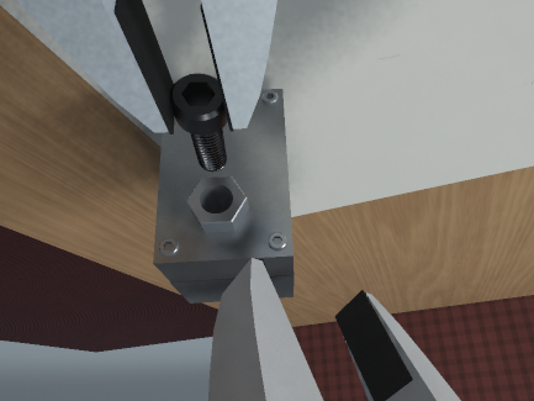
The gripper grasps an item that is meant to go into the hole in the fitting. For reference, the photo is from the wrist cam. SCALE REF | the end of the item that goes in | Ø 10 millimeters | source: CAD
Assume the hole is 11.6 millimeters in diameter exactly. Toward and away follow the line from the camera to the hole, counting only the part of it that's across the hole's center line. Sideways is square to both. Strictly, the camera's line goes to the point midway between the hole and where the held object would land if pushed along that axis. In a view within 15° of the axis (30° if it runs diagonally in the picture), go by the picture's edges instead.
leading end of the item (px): (212, 159)
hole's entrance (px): (216, 198)
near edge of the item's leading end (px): (216, 171)
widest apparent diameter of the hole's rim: 33 px
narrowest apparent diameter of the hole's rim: 29 px
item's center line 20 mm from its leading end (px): (205, 125)
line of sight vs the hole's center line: 31°
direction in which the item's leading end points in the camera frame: [-0.10, 0.30, 0.95]
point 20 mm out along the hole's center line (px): (204, 166)
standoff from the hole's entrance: 5 mm
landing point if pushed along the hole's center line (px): (215, 168)
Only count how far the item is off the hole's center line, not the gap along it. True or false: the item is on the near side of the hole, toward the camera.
False
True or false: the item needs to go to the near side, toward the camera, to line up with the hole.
True
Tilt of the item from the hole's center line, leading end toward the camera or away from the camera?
away
